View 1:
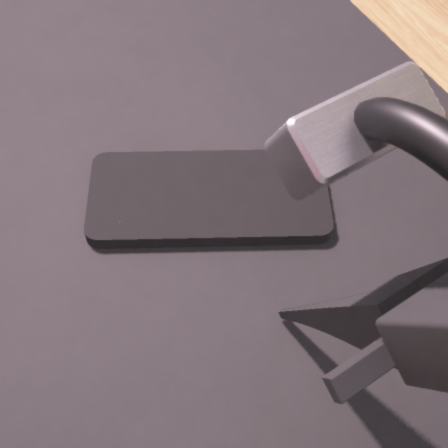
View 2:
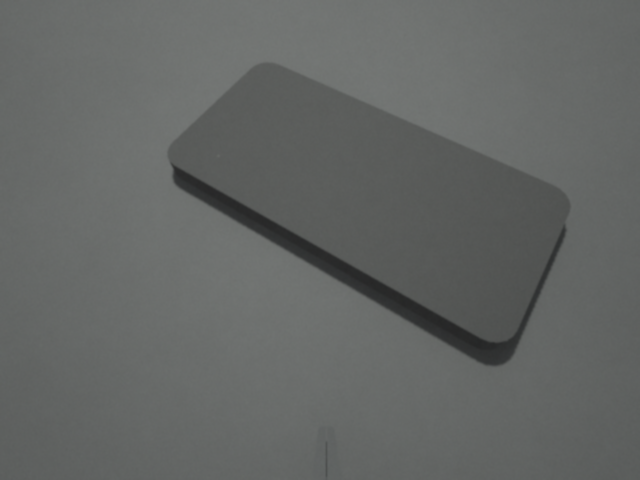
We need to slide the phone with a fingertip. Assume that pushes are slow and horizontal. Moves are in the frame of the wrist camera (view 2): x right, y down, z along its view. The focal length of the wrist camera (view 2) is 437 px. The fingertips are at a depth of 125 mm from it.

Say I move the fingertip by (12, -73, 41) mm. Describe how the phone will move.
It slides along with almost no turn.

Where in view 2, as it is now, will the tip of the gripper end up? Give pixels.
(357, 191)
